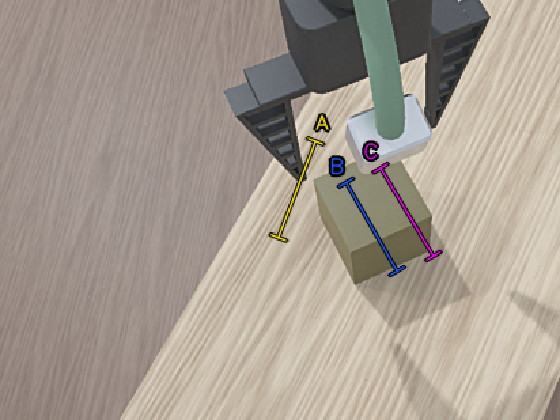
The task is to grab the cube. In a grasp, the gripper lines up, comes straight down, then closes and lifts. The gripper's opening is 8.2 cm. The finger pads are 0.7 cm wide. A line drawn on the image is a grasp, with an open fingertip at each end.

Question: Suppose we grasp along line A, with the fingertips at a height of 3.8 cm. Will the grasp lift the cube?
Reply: No.
